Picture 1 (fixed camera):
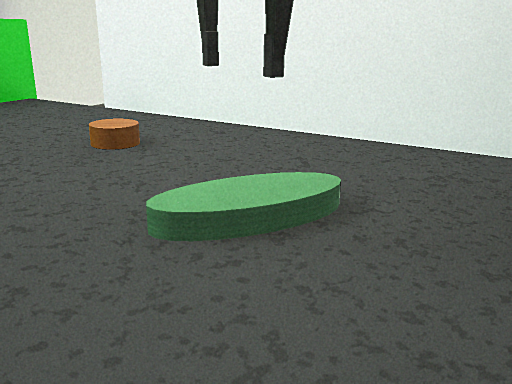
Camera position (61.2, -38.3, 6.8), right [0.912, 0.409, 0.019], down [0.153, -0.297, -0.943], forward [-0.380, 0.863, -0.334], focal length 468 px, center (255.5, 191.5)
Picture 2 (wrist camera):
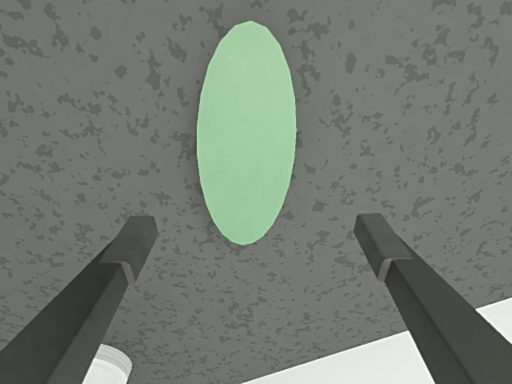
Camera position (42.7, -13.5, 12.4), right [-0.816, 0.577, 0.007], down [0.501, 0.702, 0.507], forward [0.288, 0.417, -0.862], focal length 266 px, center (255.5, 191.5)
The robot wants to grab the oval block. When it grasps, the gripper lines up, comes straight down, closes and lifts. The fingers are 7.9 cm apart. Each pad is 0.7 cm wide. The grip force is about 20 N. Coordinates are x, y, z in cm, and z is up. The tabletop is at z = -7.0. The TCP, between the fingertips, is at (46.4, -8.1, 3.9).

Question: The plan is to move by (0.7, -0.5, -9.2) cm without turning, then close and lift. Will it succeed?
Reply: Yes
